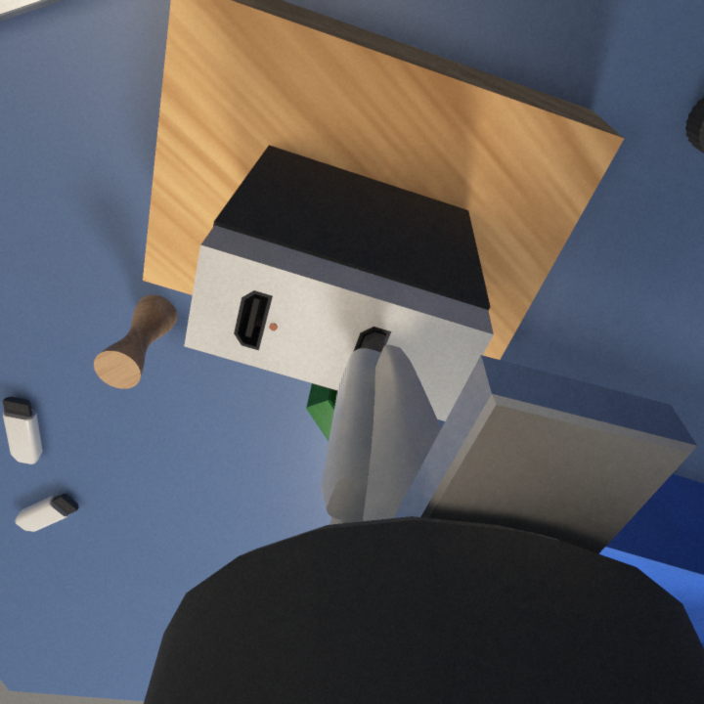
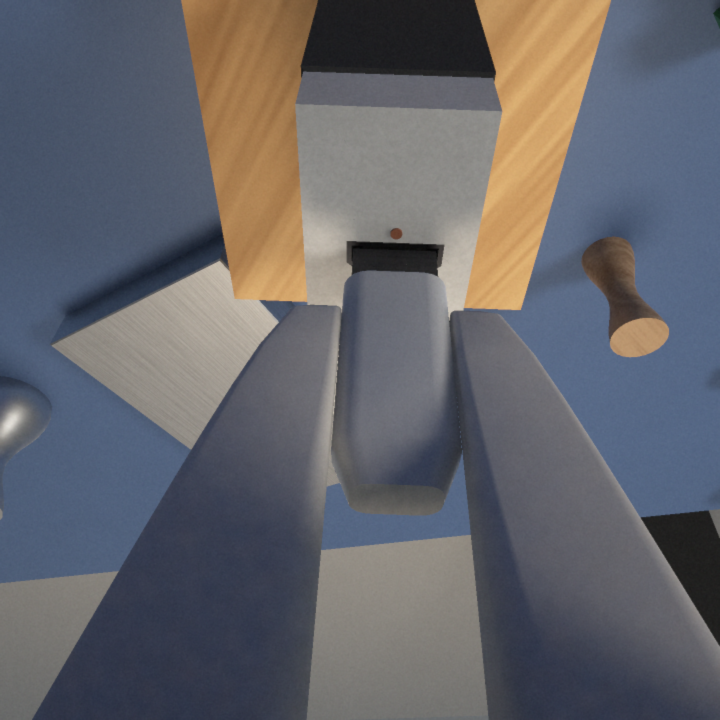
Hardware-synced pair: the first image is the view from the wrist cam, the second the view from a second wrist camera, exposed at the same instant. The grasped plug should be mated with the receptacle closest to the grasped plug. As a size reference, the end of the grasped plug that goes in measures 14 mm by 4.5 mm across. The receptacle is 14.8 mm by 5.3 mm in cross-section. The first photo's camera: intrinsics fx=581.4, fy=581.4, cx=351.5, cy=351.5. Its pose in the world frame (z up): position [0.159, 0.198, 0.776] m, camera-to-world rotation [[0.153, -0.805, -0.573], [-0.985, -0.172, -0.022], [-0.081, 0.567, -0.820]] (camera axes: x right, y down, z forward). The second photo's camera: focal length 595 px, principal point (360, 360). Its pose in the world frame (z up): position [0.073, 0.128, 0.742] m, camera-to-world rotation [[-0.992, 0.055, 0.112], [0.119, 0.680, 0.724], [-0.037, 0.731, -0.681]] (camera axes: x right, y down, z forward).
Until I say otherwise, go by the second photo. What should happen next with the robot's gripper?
It's lined up and straight, so guide it straight in.
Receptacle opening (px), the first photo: (367, 354)
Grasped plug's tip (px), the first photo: (367, 354)
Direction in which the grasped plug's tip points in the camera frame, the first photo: [0.09, -0.57, 0.82]
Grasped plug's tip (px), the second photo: (393, 259)
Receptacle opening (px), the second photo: (394, 259)
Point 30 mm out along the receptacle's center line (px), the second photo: (394, 393)
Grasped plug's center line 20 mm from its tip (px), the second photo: (394, 343)
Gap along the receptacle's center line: 0.0002 m
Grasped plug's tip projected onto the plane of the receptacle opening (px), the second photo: (393, 259)
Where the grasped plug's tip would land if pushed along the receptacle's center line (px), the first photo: (367, 353)
